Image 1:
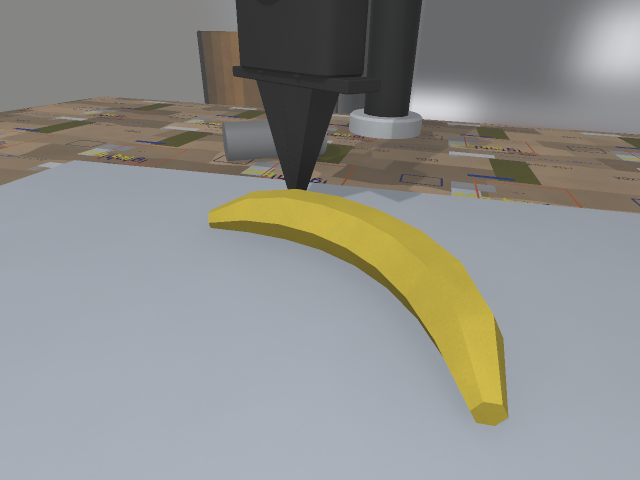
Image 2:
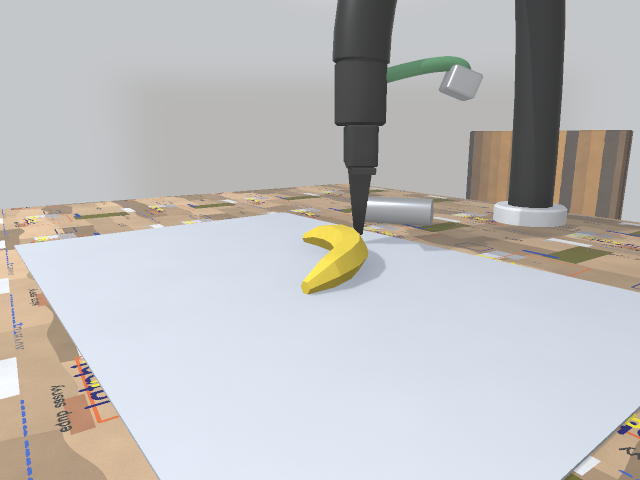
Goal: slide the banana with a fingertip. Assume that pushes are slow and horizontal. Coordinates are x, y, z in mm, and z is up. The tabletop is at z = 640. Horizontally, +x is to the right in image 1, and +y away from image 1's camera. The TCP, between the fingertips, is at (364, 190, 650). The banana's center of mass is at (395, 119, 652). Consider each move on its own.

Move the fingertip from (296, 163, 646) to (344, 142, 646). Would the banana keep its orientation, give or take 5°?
Yes.

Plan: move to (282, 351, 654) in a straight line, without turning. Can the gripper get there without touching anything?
No.
